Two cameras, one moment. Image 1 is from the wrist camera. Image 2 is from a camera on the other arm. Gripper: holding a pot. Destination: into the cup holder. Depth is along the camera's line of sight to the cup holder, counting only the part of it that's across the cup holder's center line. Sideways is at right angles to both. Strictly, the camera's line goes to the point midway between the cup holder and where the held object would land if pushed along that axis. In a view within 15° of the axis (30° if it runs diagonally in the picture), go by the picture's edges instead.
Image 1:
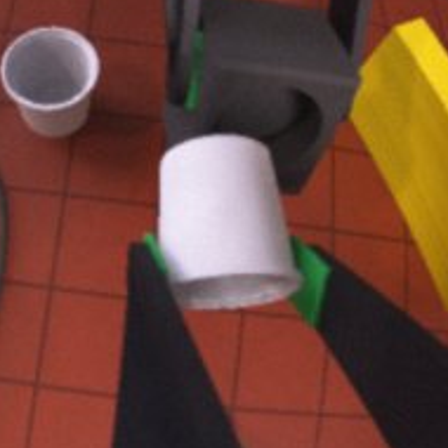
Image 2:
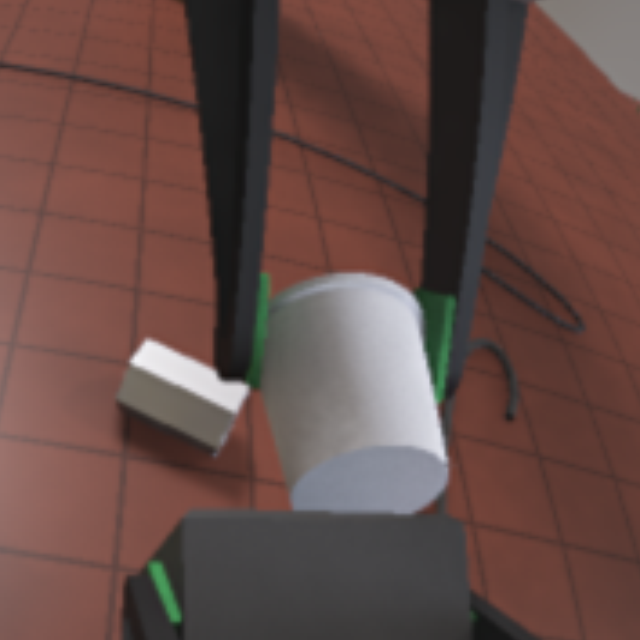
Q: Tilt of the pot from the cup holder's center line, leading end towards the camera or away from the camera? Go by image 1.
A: towards
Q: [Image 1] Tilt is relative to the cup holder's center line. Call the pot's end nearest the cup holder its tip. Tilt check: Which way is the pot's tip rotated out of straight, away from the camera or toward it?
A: The tip is rotated 14° toward the camera.
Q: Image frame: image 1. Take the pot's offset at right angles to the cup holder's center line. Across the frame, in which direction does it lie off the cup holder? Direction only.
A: left
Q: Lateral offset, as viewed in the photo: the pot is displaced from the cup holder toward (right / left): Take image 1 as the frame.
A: Left
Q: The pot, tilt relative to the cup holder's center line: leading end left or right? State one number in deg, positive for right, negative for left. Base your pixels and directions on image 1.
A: 7
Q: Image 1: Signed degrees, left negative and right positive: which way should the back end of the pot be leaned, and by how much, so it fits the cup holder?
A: +7°
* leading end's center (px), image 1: [215, 162]
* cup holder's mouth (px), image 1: [267, 132]
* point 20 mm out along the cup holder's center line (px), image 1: [286, 190]
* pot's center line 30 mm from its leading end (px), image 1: [226, 279]
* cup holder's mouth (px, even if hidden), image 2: [292, 538]
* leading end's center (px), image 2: [370, 490]
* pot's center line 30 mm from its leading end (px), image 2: [337, 352]
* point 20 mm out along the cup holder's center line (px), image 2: [284, 418]
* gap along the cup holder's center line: 9.2 mm
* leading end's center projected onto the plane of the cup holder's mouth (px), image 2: [374, 543]
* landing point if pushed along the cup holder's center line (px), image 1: [209, 136]
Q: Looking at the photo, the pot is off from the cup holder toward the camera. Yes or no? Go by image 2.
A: No
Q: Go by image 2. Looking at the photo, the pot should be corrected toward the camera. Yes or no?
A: Yes
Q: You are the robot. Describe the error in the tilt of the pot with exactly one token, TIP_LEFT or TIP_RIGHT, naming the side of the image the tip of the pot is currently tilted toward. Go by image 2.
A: TIP_RIGHT
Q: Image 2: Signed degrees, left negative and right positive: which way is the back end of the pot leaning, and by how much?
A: -6°
